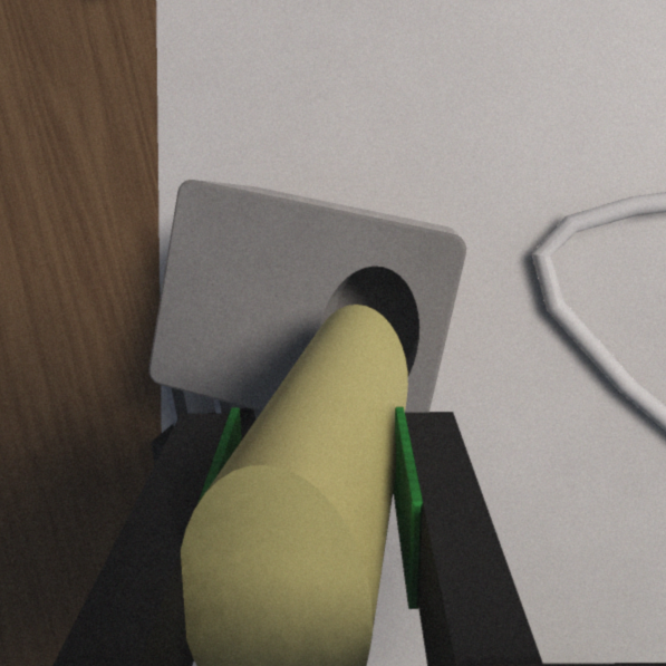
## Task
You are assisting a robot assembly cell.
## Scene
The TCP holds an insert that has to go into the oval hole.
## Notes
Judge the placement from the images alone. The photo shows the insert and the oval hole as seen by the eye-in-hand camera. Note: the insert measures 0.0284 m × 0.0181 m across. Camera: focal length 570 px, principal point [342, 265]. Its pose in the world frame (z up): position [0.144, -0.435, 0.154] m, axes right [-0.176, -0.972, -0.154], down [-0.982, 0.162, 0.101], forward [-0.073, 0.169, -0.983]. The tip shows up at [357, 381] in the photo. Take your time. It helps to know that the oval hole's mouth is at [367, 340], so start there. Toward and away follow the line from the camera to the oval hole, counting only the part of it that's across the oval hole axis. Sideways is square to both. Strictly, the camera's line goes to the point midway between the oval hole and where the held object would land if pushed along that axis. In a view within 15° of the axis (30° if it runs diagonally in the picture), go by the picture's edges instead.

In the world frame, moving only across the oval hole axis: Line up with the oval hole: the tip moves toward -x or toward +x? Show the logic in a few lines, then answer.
Move to the right ≈ -1.4 mm, along [-0.56, -0.83, 0.00]
Move further from the camera ≈ -4.1 mm, along [-0.83, 0.56, 0.00]
x: -1.4 × -0.56 + -4.1 × -0.83 = 4.2 mm
Answer: +x
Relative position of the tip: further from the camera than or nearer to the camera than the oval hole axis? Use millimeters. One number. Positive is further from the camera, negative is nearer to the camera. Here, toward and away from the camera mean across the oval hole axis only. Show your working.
Tip at [357, 381], oval hole at [367, 340]
Gap along the axis ≈ 13.3 mm
Pushed straight in, it lands at [365, 361]
Its miss has a component of 19.5 px further from the camera
Scale that way ≈ 4.81 px/mm
Offset = 19.5 / 4.81 = 4.1 mm
Answer: 4.1
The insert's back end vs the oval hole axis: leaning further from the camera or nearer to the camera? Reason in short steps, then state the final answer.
Tip at [357, 381]
50 mm back along its center line: [280, 588]
If it were straight, that would be at [287, 543]
The difference has a component of 45.6 px further from the camera
At about 9.71 px/mm, that's 45.6 / 9.71 = 4.7 mm
Its back end leans asin(4.7 / 50) = 5° that way, so its tip points nearer to the camera
Answer: further
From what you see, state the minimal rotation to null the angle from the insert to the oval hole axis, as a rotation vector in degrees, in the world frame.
[2, 5, 0]
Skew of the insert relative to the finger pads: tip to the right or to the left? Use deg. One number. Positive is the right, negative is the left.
10
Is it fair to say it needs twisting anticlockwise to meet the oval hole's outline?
No
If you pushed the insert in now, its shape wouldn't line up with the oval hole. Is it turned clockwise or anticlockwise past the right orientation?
It's turned anticlockwise past it.
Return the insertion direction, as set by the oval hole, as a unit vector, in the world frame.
[0.00, 0.00, -1.00]
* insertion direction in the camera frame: [0.15, -0.10, 0.98]
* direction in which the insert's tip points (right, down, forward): [0.17, -0.19, 0.97]
